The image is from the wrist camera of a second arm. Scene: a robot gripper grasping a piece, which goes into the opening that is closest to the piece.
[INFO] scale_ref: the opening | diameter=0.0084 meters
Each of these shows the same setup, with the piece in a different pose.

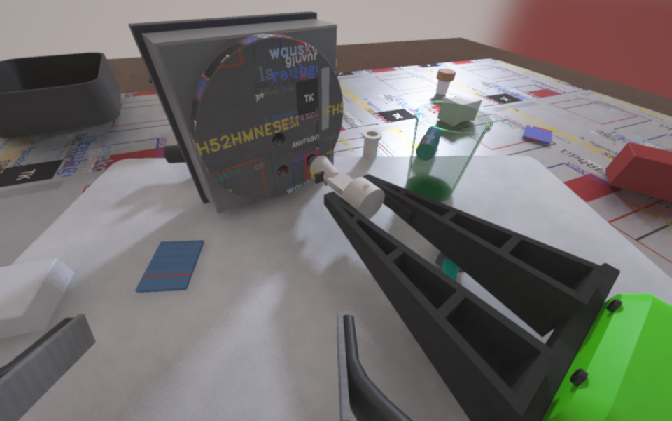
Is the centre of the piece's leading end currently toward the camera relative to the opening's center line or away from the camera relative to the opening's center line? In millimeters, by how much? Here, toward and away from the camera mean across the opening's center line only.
0.0 mm

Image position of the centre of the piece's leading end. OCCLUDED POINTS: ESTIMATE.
[312, 161]

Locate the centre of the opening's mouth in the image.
[311, 159]

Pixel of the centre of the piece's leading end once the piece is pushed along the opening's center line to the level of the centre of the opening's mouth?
[311, 159]

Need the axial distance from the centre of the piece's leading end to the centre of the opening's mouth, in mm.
1.7 mm

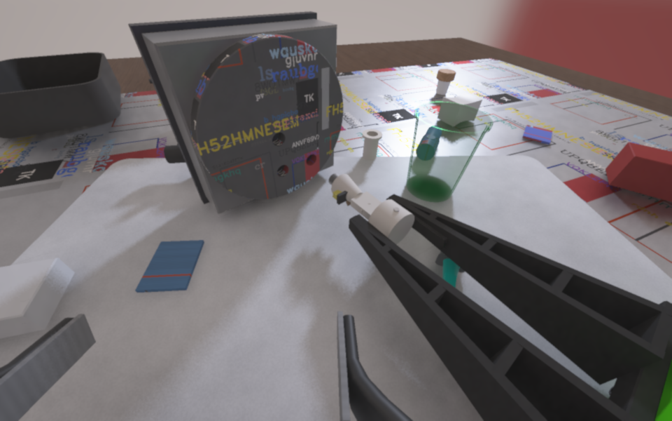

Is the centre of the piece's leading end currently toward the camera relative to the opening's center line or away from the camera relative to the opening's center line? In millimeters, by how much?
away, 1.8 mm

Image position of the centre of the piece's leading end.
[333, 178]

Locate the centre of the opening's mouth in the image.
[311, 159]

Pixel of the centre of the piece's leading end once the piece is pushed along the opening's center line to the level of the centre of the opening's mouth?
[312, 162]

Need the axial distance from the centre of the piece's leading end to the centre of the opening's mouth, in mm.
23.1 mm

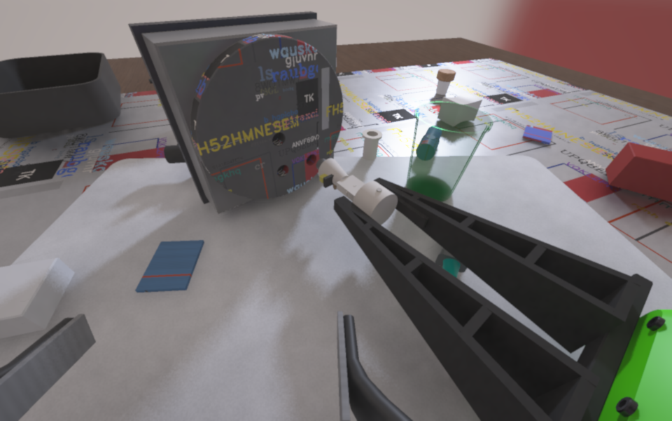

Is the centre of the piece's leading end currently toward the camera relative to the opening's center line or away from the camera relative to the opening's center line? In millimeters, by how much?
toward, 2.0 mm

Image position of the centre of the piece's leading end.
[320, 163]

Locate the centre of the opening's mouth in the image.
[311, 159]

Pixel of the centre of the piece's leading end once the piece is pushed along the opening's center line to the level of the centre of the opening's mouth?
[311, 156]

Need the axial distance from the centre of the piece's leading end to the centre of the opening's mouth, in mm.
10.7 mm
